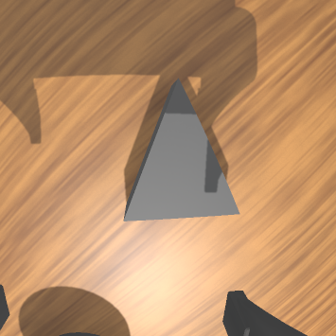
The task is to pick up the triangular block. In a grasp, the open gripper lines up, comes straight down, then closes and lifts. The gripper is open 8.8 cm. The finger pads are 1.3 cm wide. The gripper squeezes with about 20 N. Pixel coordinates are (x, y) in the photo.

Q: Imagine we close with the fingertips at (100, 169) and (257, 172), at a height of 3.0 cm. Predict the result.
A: It's held firmly, and lifts cleanly.
